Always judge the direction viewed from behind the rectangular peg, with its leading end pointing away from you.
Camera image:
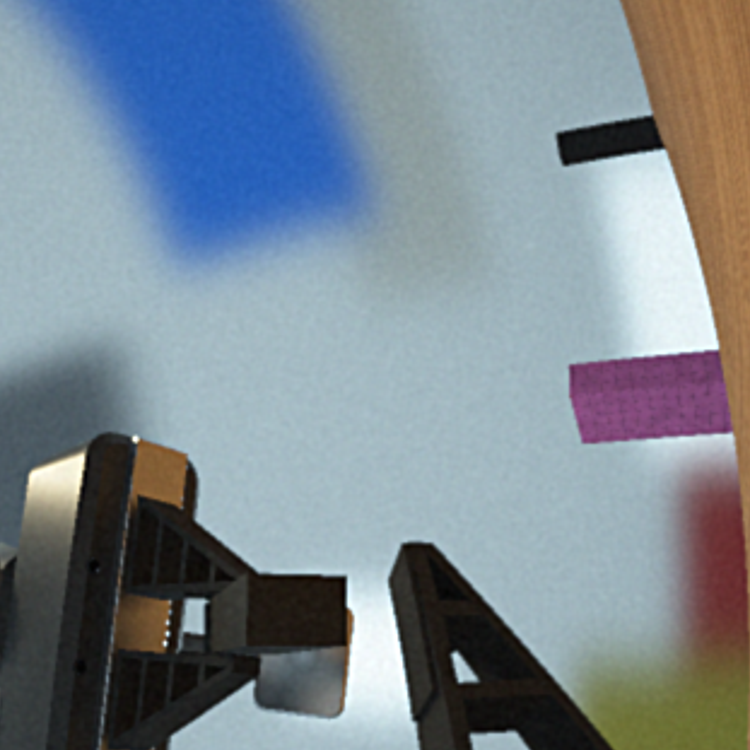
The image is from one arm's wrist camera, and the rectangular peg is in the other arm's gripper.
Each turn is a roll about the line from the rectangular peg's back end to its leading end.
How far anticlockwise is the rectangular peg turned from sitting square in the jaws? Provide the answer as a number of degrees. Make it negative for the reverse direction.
-6
